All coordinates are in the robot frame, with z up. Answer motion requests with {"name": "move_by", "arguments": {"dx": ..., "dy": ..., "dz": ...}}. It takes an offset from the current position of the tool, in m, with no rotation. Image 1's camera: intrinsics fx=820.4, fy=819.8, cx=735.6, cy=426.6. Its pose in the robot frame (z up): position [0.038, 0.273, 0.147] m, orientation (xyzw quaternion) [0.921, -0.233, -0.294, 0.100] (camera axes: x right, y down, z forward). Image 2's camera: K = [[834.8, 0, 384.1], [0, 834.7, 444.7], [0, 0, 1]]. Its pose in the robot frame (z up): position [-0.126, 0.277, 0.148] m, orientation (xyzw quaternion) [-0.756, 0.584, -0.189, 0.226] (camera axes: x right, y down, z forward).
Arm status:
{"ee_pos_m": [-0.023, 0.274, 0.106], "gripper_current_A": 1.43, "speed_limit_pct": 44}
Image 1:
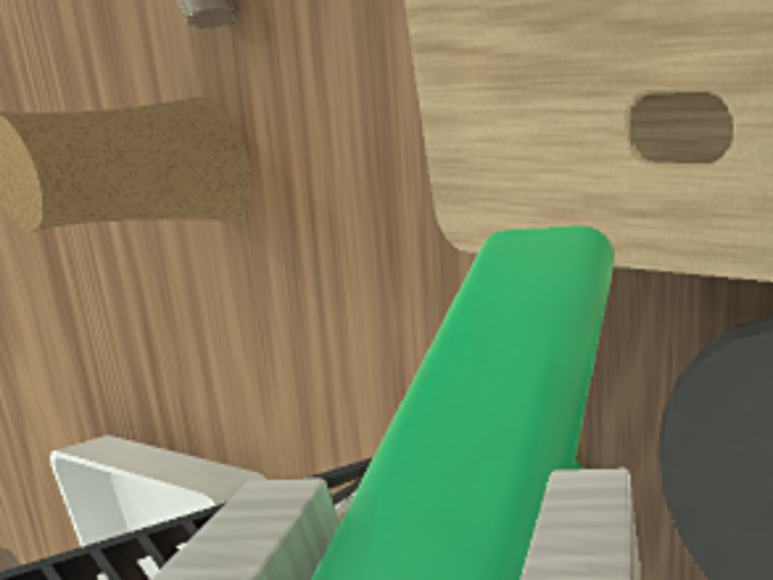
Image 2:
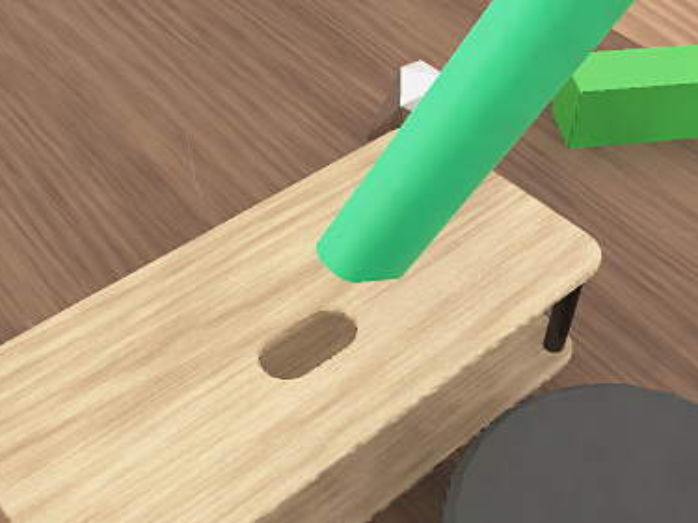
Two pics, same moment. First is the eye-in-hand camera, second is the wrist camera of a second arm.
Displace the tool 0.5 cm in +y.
{"name": "move_by", "arguments": {"dx": 0.000, "dy": 0.005, "dz": 0.000}}

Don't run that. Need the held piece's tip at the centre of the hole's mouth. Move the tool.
{"name": "move_by", "arguments": {"dx": 0.009, "dy": 0.013, "dz": -0.032}}
